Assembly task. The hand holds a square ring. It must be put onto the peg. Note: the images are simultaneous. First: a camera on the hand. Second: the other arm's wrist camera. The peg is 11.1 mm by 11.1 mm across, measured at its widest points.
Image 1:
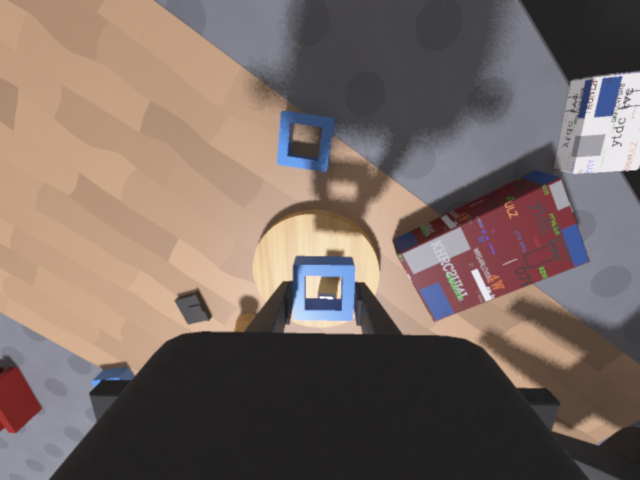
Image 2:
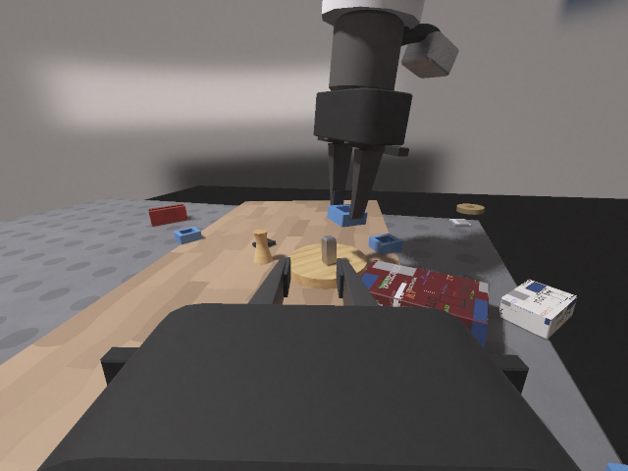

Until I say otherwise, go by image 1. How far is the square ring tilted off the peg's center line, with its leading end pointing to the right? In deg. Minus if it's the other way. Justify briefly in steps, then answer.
Leading end at (323, 282)
10 mm back along its center line: (323, 291)
If it were straight, that would be at (321, 292)
The difference has a component of 1.6 px to the right
At about 2.05 px/mm, that's 1.6 / 2.05 = 0.8 mm
Its rear end leans asin(0.8 / 10) = 5° that way, so its leading end points to the left
Final answer: -5
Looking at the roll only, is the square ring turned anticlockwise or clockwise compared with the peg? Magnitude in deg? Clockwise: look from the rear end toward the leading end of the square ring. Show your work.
Across its leading end, its midline runs from (295, 282) to (352, 282)
Matched to the peg, that would run from (295, 282) to (352, 282)
So it's rolled about 0°
Final answer: 0°
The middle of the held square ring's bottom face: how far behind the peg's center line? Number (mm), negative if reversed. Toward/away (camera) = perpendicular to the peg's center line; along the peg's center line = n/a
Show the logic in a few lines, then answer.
Image 1: leading end at (323, 282), peg at (326, 303)
Image 2: leading end at (346, 220), peg at (328, 236)
Let g be the gap along the axis, d the offset away from image 1's camera, and s the offset to the right in image 1
s ≈ -3.5 mm
In image 1 it looks -10.1 mm out along the axis: 0.56 g + 0.83 d + 0.01 s = -10.1
In image 2 it looks 16.0 mm out along the axis: 0.93 g - 0.13 d - 0.34 s = 16.0
Solving: g = 13.0 mm, d = -20.9 mm
Final answer: -20.9
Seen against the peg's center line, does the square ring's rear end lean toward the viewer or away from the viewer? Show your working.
If it were straight, the square ring would be seen about 30° from end-on
It's seen about 25° from end-on
Its rear end leans 30 - 25 = 5° toward the viewer, so its leading end points away from the viewer
Final answer: toward
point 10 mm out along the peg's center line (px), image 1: (324, 313)
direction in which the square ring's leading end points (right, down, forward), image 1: [0.02, -0.29, 0.96]
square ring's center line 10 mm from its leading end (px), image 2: (347, 211)
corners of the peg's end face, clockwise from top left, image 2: (323, 236), (329, 235), (333, 237), (327, 238)
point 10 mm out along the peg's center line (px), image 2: (328, 227)
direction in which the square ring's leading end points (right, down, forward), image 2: [-0.07, 0.94, 0.34]
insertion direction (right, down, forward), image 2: [0.05, 0.95, 0.30]
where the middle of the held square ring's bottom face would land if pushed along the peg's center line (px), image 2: (346, 232)
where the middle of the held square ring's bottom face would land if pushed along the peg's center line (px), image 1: (325, 270)
